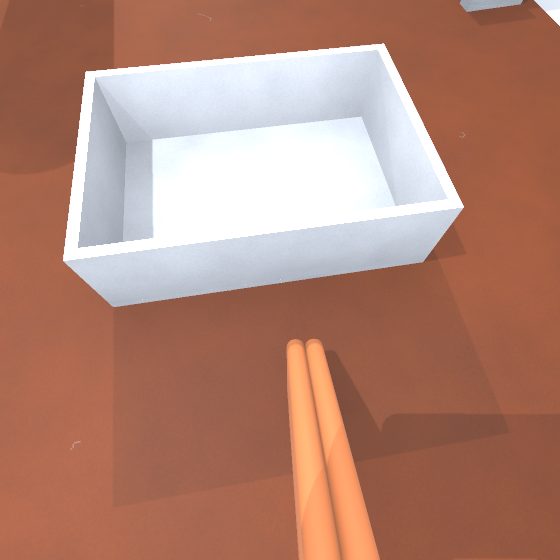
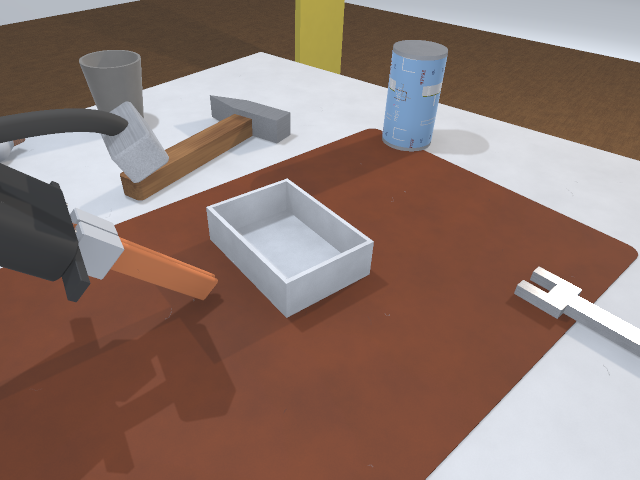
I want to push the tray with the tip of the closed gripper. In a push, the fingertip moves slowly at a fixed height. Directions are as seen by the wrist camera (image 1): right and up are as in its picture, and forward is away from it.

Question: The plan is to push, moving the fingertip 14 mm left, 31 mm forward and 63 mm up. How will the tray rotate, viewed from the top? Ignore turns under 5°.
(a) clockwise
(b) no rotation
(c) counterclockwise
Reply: b
